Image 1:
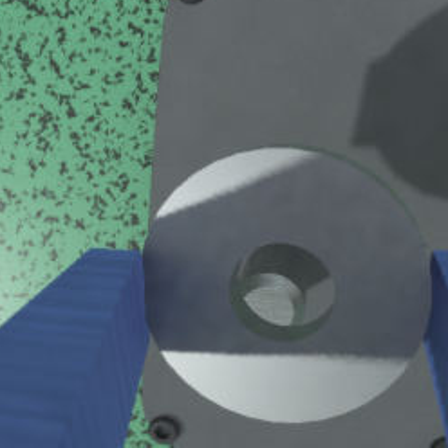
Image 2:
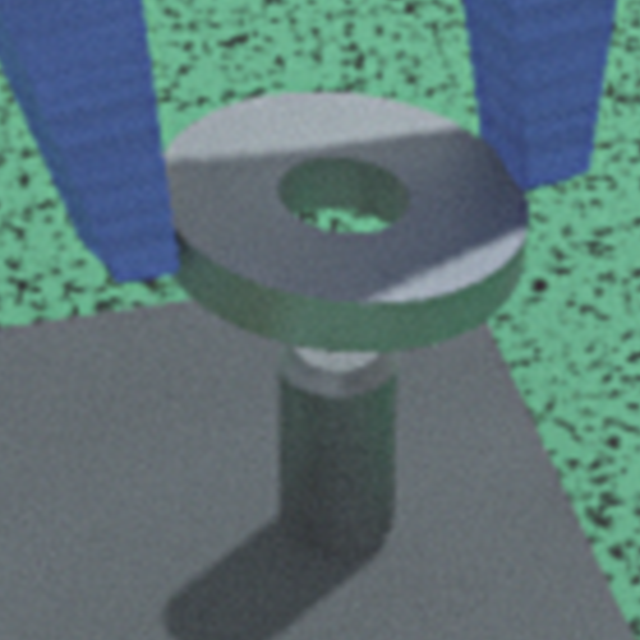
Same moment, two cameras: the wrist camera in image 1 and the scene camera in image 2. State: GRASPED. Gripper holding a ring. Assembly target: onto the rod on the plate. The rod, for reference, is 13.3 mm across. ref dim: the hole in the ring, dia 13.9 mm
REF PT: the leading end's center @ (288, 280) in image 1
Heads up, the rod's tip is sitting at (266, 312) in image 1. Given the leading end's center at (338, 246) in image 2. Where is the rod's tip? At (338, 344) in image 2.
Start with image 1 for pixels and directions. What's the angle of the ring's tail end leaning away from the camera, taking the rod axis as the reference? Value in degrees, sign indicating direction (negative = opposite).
1
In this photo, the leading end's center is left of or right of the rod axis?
right
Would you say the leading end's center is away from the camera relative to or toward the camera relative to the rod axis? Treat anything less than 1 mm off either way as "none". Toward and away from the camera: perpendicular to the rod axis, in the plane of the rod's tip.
toward
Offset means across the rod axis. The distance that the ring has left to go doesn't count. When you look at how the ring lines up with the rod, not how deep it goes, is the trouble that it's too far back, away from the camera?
No
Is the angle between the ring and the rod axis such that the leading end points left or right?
right
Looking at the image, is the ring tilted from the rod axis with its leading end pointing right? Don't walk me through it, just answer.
yes
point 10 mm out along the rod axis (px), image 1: (262, 331)
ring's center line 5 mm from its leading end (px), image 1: (282, 290)
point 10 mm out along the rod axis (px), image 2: (339, 268)
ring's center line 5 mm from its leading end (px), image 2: (342, 205)
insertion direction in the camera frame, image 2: [-0.01, 0.68, 0.73]
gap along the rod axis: 22.6 mm
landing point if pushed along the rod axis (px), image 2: (336, 420)
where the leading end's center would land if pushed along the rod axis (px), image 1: (293, 243)
